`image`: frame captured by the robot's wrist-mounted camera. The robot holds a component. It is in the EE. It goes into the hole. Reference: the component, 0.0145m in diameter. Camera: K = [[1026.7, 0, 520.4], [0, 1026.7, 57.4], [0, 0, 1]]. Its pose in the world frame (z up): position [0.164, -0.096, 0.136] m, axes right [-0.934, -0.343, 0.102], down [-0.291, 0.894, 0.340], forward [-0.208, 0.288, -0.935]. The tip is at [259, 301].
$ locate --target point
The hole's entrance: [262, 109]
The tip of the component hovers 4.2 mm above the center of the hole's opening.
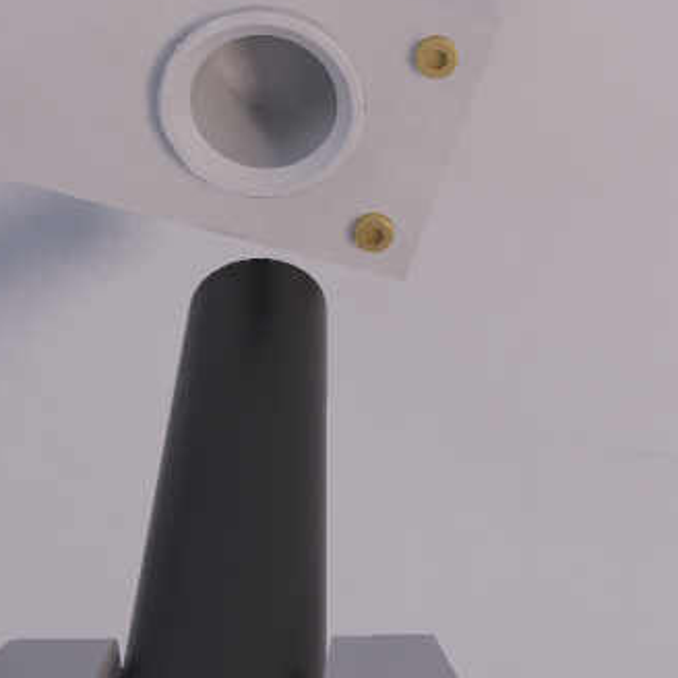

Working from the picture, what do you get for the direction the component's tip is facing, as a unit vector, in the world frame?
[0.10, -0.08, -0.99]
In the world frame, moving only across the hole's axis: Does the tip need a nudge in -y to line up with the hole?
yes
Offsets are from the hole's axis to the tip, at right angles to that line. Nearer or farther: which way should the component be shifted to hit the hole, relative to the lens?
Nearer
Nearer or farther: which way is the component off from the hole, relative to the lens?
Farther
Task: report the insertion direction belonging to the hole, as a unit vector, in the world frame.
[0.00, 0.00, -1.00]
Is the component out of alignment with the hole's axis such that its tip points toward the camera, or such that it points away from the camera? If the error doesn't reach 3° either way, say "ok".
toward
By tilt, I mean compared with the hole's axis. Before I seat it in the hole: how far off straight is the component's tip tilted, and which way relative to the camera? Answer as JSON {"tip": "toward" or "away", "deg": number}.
{"tip": "toward", "deg": 4.5}
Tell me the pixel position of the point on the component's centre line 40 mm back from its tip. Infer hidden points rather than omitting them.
[228, 644]
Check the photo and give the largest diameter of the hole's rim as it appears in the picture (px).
151 px
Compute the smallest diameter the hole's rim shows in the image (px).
134 px
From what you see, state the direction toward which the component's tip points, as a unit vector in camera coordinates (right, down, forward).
[-0.17, -0.43, 0.89]
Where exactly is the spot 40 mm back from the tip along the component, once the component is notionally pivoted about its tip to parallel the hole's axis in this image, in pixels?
[185, 608]
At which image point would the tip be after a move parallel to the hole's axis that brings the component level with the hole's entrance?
[264, 280]
